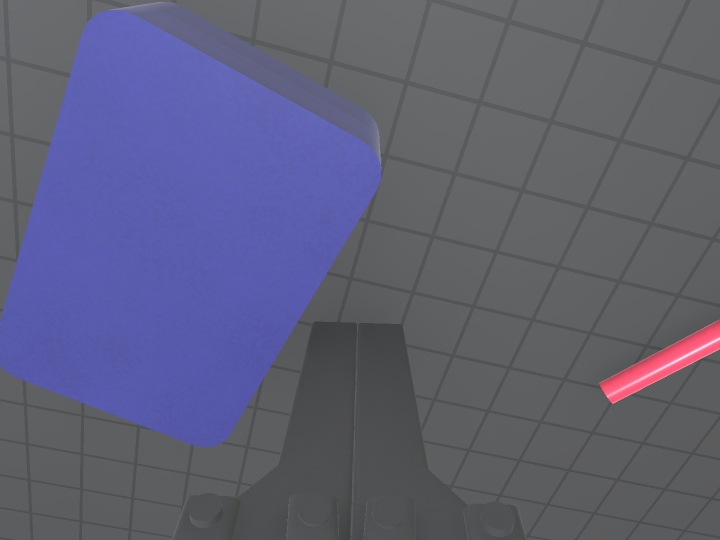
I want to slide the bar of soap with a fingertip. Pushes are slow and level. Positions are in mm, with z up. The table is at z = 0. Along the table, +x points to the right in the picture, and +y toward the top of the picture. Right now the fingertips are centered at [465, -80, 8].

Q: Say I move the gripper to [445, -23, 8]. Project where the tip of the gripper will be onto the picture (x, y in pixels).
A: [244, 115]

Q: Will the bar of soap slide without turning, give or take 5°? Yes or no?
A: No
